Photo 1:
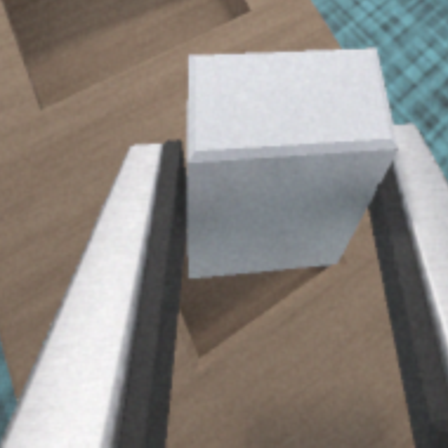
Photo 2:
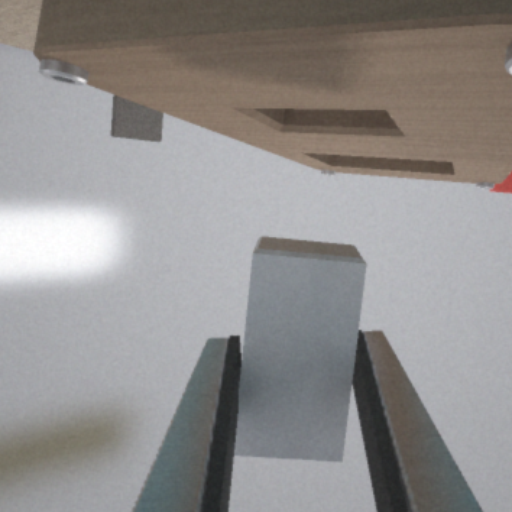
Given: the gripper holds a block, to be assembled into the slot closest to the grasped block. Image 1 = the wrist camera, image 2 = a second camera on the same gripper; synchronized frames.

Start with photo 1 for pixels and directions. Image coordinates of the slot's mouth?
[248, 255]

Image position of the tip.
[261, 228]

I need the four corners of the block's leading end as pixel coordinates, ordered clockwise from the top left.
[194, 198], [321, 189], [330, 260], [194, 273]

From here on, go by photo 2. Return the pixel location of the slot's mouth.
[323, 123]

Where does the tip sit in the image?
[309, 246]

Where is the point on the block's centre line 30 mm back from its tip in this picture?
[292, 400]

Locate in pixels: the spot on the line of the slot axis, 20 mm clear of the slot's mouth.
[310, 229]

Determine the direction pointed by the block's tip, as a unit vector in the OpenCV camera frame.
[0.11, -0.99, -0.07]

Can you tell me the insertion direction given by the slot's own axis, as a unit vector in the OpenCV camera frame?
[0.12, -0.99, 0.07]

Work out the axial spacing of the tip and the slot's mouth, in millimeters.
23.2 mm

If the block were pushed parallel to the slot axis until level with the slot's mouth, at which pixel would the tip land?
[323, 123]

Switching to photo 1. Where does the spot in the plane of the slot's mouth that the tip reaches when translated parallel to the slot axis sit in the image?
[247, 253]

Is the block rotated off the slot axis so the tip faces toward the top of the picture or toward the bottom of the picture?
down

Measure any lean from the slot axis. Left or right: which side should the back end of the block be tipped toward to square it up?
Right

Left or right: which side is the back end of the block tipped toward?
Left

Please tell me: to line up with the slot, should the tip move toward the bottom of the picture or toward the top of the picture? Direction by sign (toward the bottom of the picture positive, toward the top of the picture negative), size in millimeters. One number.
+0.3

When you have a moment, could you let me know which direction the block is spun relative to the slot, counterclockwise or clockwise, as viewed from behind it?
Clockwise

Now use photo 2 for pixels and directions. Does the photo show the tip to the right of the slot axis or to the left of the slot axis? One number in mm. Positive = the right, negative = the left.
+0.1
